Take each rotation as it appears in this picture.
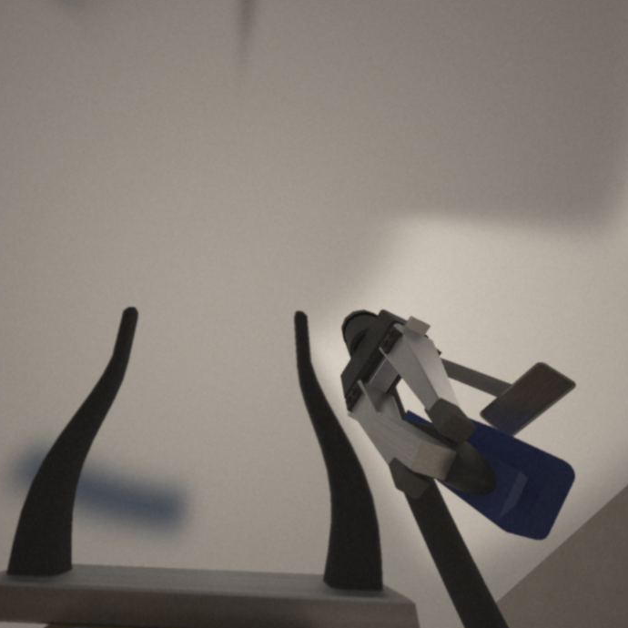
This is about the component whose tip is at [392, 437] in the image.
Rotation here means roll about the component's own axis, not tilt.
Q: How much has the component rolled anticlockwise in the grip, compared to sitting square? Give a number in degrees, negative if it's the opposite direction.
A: +15
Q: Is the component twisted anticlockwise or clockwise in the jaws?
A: Anticlockwise
